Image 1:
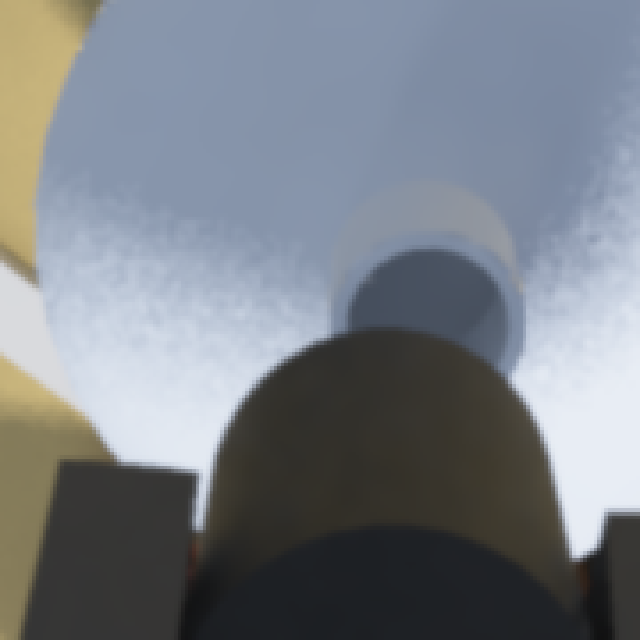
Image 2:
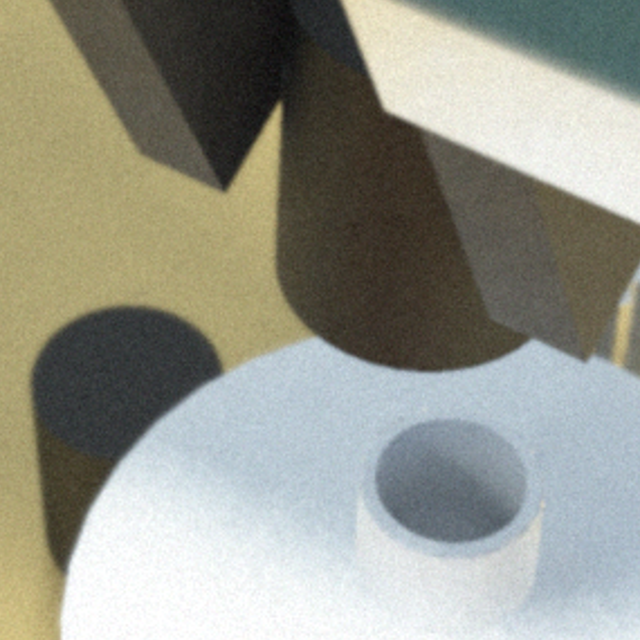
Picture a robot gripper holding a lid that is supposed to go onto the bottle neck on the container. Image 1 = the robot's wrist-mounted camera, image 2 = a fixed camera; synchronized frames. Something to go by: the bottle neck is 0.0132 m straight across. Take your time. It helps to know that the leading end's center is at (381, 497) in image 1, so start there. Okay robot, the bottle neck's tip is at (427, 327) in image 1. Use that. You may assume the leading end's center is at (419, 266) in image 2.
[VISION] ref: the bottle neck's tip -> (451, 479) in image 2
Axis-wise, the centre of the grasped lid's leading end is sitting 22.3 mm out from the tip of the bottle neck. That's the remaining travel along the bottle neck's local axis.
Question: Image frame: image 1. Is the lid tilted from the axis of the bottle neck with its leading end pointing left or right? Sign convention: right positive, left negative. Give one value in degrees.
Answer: 0
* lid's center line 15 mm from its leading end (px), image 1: (384, 631)
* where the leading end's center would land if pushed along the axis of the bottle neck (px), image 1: (379, 330)
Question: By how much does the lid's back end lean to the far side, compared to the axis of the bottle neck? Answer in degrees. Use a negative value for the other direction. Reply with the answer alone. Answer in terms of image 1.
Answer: -4
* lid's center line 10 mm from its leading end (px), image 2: (428, 159)
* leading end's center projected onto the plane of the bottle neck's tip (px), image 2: (408, 465)
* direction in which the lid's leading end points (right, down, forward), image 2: [0.01, 0.73, 0.68]
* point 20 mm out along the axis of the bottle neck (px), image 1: (438, 472)
